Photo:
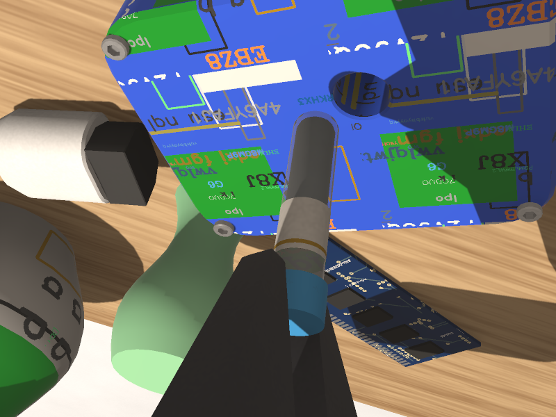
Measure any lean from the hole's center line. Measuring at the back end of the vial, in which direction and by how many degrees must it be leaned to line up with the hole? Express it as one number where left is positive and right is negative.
+3°

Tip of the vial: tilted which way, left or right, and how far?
3° to the left

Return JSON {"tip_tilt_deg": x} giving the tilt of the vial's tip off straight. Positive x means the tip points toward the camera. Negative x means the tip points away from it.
{"tip_tilt_deg": 5}

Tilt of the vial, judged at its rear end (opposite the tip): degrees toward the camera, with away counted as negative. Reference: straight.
-5°

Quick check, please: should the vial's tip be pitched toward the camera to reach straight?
No

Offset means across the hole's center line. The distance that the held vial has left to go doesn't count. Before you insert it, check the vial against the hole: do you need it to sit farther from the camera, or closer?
Farther

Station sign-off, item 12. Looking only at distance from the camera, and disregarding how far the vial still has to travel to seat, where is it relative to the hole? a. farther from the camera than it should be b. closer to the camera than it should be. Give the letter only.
b

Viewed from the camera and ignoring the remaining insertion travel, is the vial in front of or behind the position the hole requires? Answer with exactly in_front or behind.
in_front

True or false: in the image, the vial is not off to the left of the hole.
False
